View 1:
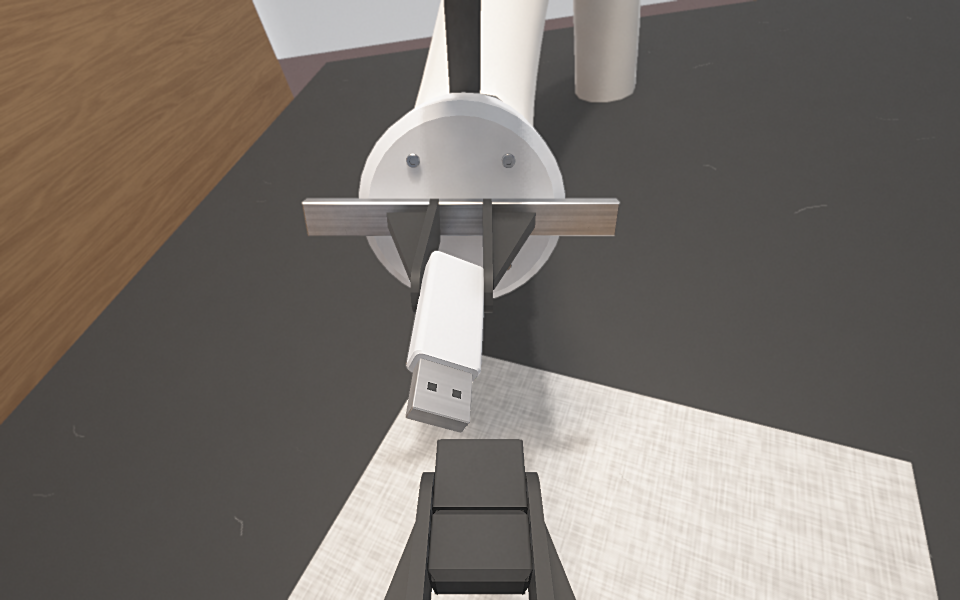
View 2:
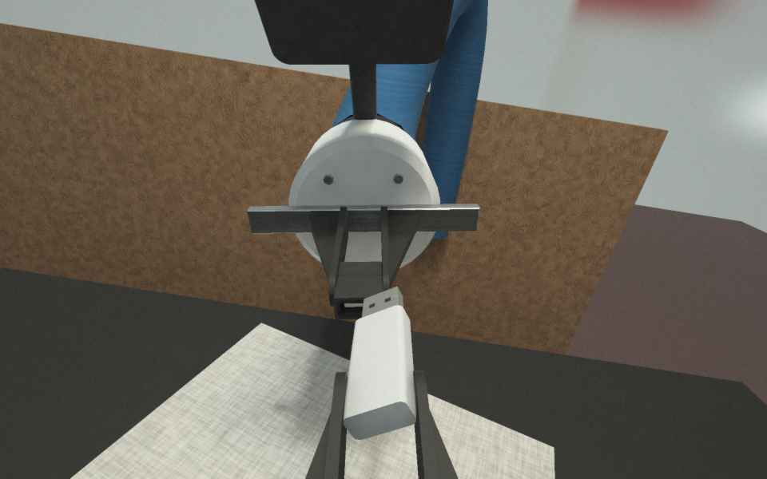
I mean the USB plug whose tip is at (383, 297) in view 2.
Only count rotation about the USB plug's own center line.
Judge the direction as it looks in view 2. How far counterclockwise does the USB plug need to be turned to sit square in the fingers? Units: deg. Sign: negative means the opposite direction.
-24.6

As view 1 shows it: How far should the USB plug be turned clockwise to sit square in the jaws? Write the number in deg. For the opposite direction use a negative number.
-24.6

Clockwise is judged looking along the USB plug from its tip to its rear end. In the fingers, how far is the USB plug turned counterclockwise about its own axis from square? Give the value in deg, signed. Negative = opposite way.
-24.6
